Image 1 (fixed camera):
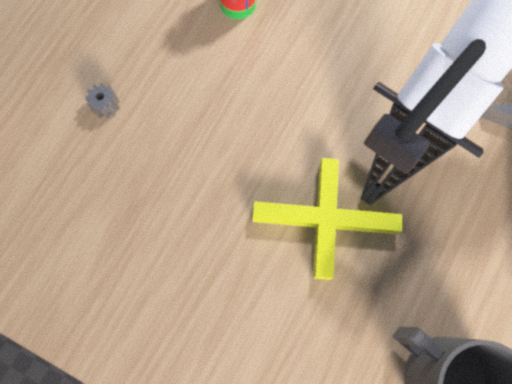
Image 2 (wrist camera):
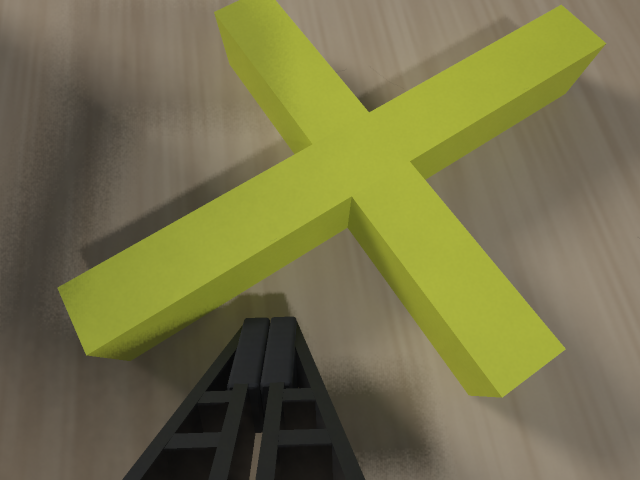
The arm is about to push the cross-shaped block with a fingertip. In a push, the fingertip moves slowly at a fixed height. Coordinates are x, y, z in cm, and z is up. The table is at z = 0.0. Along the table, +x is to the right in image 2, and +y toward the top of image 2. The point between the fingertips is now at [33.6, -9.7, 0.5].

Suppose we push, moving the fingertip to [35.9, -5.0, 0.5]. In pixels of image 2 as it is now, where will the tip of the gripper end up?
[362, 166]

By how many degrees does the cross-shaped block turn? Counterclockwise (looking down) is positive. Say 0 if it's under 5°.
0

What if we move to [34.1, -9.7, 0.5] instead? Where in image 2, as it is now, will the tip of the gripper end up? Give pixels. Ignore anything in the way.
[292, 338]
